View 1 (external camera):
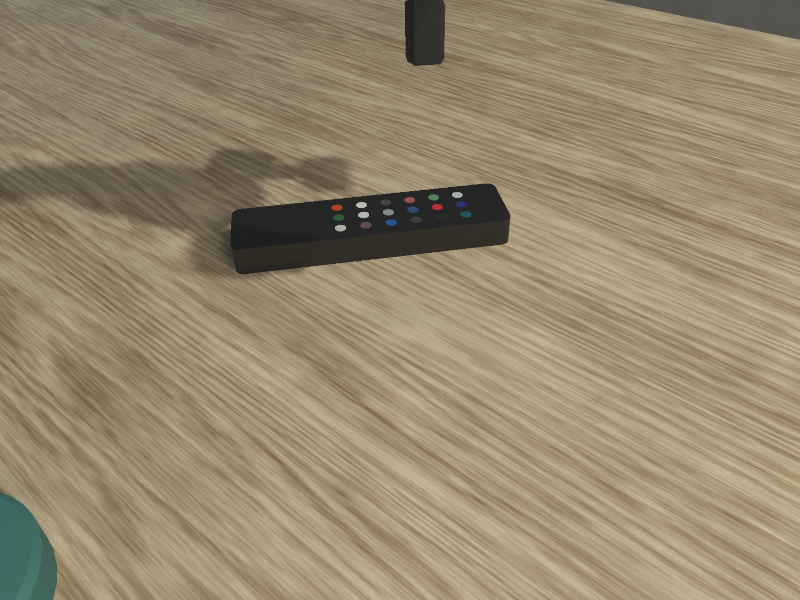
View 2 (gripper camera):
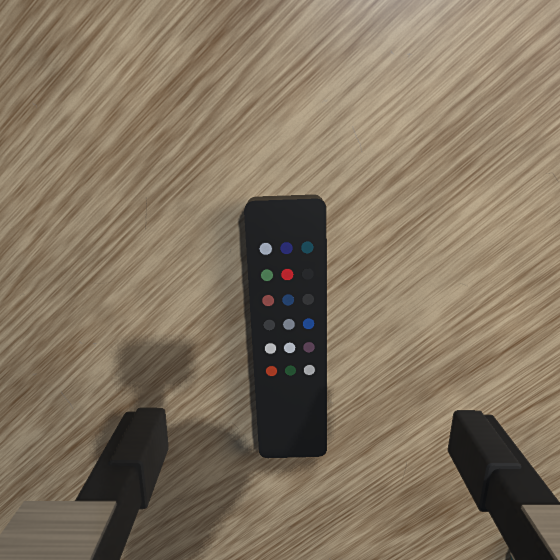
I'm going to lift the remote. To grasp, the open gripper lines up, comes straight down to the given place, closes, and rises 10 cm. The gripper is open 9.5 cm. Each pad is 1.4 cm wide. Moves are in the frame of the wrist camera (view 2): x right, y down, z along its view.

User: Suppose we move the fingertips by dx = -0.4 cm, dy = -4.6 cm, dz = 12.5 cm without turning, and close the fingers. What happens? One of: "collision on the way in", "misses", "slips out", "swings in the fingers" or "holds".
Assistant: holds

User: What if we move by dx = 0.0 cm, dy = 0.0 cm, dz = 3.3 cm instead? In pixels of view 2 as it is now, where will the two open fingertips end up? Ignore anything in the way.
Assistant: [188, 401] and [418, 403]

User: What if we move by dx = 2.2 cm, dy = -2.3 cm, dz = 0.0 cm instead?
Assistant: [232, 361] and [514, 363]

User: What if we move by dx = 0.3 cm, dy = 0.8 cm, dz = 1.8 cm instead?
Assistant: [188, 434] and [439, 436]

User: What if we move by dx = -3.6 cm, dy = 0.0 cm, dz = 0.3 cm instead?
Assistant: [65, 425] and [341, 427]
